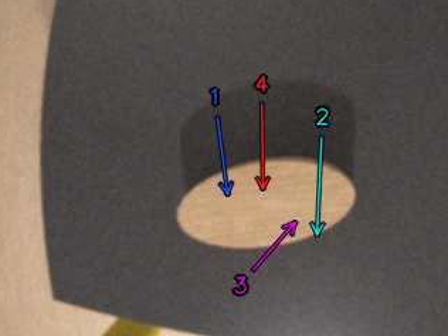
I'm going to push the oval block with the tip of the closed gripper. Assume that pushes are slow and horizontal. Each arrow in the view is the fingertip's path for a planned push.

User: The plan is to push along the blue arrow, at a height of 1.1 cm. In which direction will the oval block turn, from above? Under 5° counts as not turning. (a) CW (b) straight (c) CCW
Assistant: c
